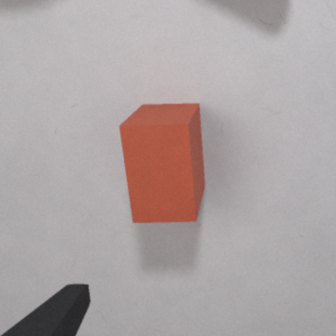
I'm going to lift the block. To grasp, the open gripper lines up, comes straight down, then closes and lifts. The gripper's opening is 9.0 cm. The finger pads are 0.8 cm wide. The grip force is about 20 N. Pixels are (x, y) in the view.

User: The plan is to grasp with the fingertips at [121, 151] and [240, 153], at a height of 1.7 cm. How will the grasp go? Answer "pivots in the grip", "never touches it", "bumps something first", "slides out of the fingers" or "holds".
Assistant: holds
